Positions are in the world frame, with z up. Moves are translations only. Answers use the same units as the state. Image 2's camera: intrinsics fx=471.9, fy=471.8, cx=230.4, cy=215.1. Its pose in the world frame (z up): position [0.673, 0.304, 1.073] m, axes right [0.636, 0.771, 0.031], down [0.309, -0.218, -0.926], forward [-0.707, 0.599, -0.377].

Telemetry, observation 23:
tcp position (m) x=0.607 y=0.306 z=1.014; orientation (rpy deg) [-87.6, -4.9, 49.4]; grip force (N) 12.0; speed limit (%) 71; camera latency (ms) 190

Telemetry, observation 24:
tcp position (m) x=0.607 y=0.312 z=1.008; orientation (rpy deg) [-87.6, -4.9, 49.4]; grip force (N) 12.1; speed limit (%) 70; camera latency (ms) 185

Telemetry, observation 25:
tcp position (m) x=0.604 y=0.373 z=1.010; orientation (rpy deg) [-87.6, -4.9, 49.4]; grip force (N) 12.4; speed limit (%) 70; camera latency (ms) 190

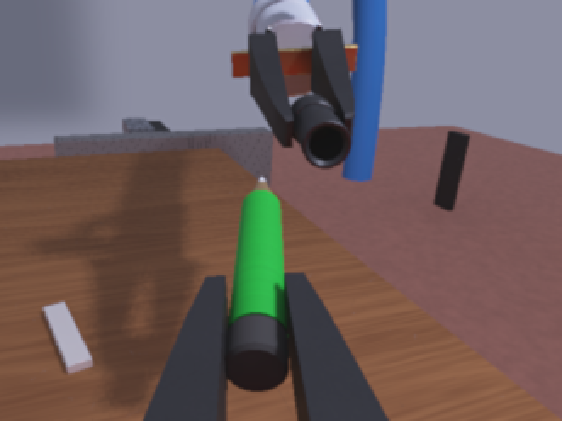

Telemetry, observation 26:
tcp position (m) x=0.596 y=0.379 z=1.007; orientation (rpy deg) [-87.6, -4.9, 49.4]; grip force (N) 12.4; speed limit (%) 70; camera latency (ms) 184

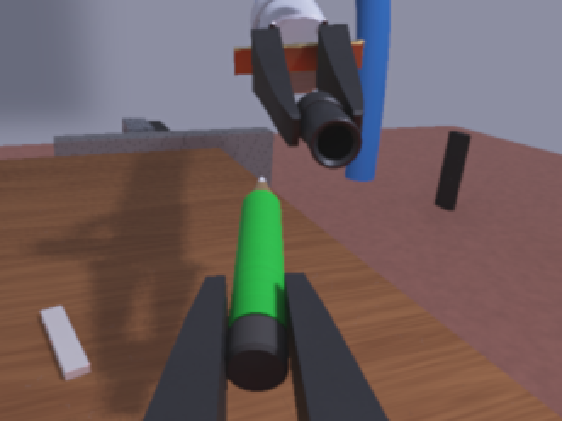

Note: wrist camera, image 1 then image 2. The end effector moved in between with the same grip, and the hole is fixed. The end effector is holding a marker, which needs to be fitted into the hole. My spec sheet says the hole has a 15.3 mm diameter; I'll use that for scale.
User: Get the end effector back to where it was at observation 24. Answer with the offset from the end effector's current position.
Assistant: x=0.011 y=-0.067 z=0.001

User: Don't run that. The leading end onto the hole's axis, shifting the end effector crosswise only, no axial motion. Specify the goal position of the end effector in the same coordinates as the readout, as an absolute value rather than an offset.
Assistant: x=0.616 y=0.401 z=1.023
